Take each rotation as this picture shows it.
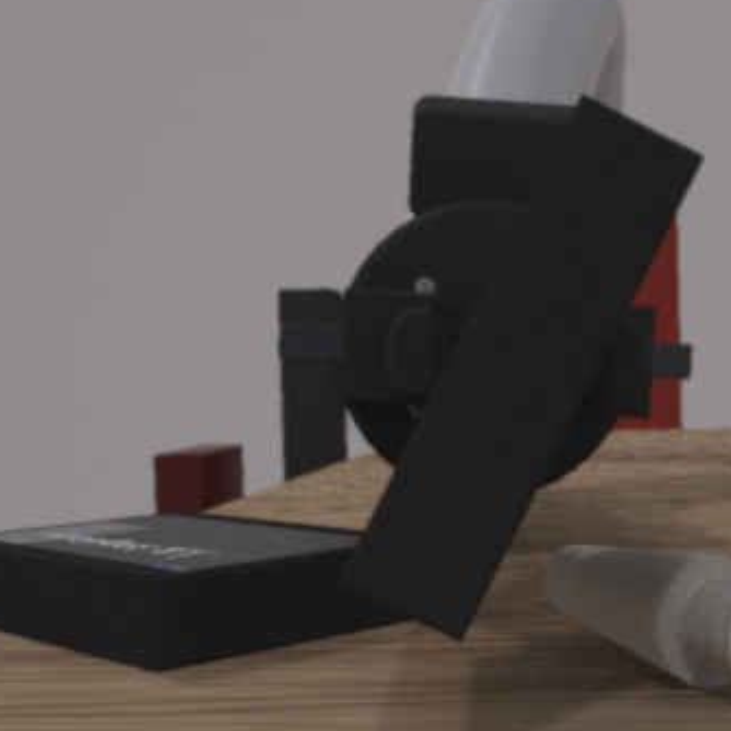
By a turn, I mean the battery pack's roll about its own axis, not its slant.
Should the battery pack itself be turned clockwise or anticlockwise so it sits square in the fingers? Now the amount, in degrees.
24 deg anticlockwise

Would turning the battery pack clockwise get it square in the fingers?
no
